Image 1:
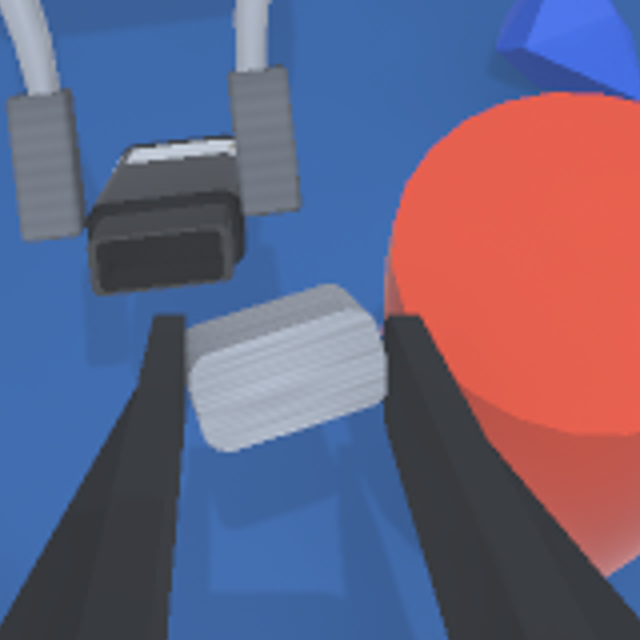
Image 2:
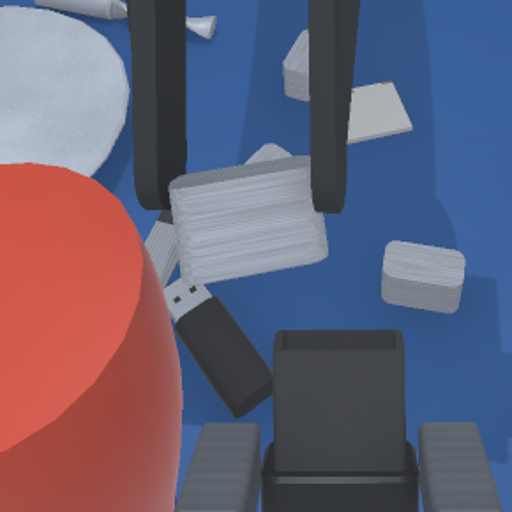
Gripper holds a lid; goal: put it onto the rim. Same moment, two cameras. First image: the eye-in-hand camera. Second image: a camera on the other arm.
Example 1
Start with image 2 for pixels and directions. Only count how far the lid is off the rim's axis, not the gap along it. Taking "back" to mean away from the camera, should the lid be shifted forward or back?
forward
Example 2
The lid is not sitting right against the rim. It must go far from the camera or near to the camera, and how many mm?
Near to the camera, by 12.4 mm.
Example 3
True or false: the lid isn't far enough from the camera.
False
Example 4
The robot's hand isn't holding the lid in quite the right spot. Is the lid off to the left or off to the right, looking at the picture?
It's off to the left.
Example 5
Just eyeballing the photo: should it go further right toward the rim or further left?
It should go further right.
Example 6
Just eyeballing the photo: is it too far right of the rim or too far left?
It's too far left.
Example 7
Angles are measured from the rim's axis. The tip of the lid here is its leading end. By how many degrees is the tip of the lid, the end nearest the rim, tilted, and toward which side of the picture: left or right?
8° to the right
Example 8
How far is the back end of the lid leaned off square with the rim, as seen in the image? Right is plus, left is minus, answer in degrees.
-8°
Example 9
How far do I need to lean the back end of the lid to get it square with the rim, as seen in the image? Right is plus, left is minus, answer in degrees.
8°
